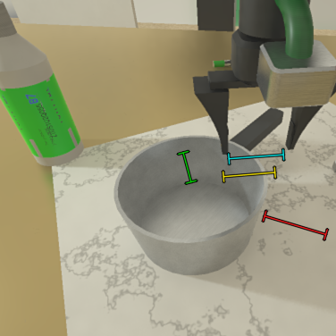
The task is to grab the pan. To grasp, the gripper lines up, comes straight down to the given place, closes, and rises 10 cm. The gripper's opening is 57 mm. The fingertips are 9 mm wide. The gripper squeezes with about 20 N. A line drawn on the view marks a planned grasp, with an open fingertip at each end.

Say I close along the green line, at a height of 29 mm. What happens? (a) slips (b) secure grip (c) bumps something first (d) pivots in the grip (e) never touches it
b
